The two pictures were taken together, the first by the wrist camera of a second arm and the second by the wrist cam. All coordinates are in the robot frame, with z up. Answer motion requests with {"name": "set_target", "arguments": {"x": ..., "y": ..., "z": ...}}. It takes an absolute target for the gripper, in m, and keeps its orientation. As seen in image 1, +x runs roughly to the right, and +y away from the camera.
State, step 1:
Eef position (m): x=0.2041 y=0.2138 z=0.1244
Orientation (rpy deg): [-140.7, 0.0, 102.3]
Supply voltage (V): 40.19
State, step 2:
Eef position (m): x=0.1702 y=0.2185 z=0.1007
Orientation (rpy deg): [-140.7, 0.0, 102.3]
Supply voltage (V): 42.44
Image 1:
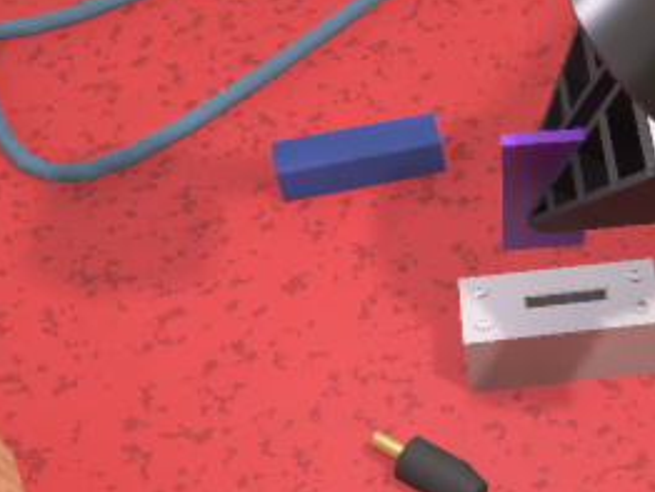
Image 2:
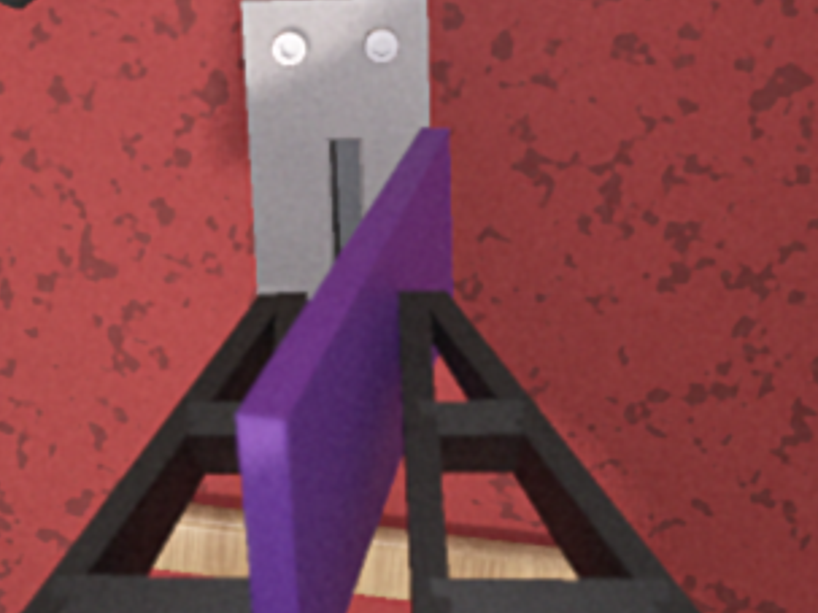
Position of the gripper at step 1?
x=0.2041 y=0.2138 z=0.1244
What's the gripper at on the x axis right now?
0.1702 m
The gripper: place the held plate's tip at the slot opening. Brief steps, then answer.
Now at x=0.1702 y=0.2185 z=0.1007
Move by x=0.0070 y=-0.0088 z=-0.0109
x: 0.1702 + 0.0070 = 0.1772
y: 0.2185 - 0.0088 = 0.2097
z: 0.1007 - 0.0109 = 0.0898
Answer: {"name": "set_target", "arguments": {"x": 0.1772, "y": 0.2097, "z": 0.0898}}
